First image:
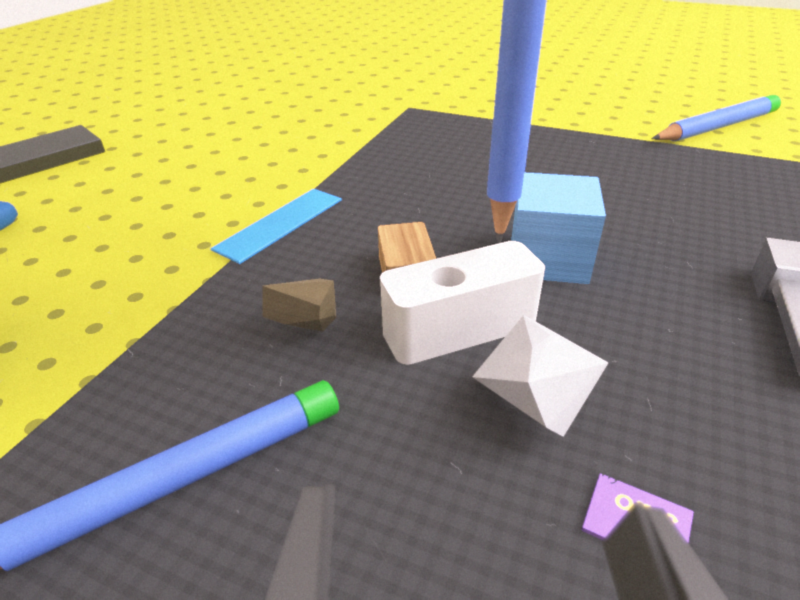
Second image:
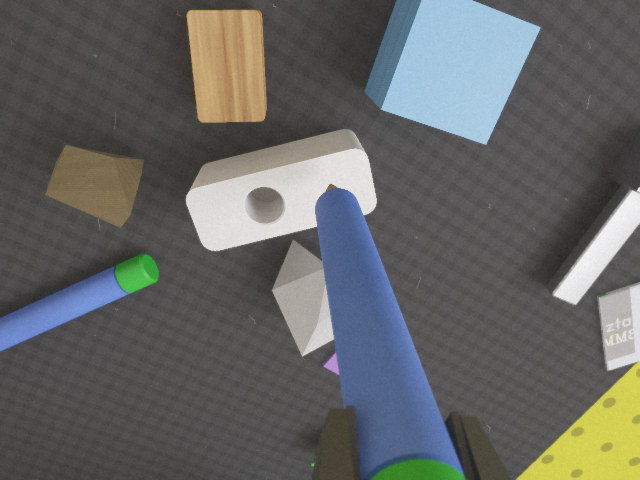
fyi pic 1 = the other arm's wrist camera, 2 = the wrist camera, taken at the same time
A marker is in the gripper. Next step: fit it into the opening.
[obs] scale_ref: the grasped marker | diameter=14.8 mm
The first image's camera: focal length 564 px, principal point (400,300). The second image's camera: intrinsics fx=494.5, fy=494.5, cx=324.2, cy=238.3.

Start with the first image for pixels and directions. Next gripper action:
Shift the marker 22 mm to the left and 17 mm nearer to the camera. Then slide it straight in.
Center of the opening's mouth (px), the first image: (447,275)
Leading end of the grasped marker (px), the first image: (498,242)
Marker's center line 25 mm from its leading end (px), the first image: (504,193)
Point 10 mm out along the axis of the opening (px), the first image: (448,257)
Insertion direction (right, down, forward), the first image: [0.02, 0.78, 0.63]
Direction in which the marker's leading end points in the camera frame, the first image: [0.02, 0.78, 0.62]
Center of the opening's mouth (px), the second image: (264,206)
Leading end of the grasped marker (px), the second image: (330,185)
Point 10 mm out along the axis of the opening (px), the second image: (263,215)
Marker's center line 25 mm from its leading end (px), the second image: (337,209)
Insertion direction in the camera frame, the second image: [-0.07, -0.42, 0.90]
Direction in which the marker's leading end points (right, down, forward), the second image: [-0.07, -0.42, 0.91]
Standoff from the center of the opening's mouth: 8 mm
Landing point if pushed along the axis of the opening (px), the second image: (329,178)
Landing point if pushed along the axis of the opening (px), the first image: (497,256)
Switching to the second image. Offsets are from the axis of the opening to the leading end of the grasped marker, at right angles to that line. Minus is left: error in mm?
26 mm
